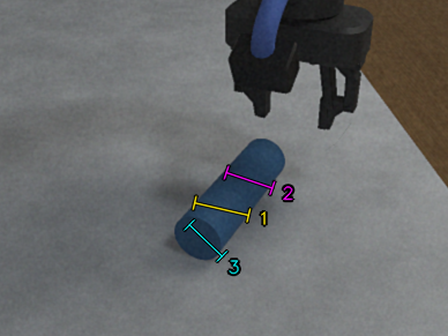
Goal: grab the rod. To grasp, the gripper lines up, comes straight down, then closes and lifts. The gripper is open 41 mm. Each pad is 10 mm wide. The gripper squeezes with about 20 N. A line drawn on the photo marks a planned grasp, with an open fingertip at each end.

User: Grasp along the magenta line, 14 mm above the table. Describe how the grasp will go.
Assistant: It's held firmly, and lifts cleanly.
